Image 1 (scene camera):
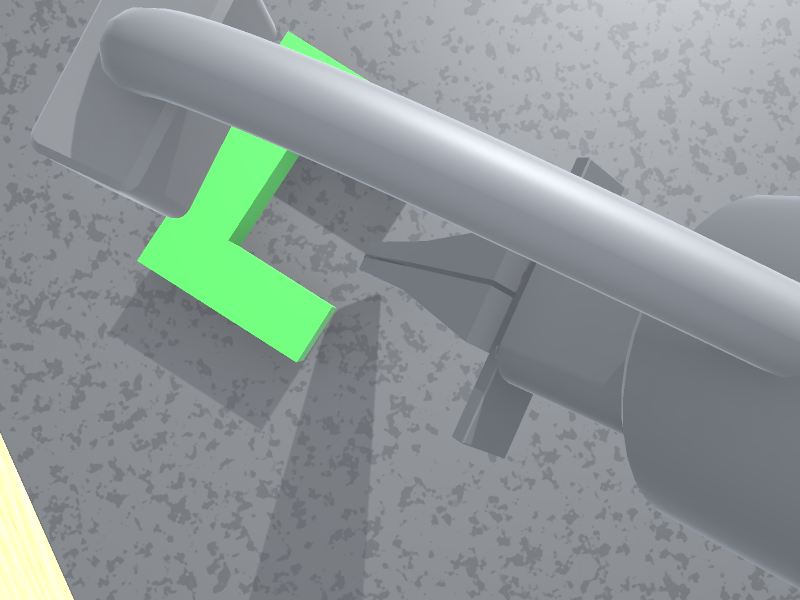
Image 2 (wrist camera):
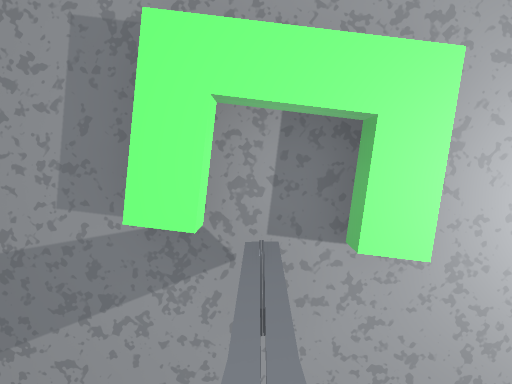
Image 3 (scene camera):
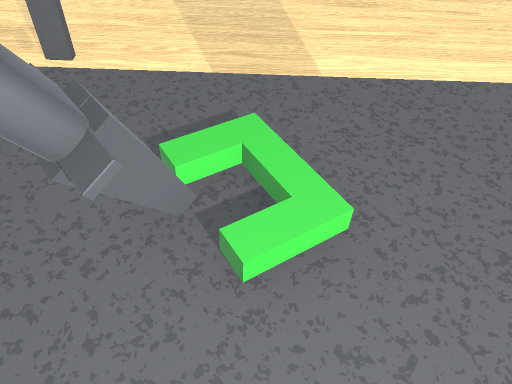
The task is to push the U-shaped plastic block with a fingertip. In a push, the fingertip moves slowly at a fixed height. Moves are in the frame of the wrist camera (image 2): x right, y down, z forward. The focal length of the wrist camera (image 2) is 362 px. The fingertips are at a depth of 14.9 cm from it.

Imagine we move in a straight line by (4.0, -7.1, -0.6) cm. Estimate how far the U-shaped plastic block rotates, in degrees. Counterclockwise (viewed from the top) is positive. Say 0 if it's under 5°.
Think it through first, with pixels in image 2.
The push goes from (262, 253) to (364, 75).
In image 2, it goes mostly up.
The center of mass is at (290, 120).
The push's line passes right of the center of mass.
Pushing up, right of the center of mass, turns it counterclockwise.
Answer: 14
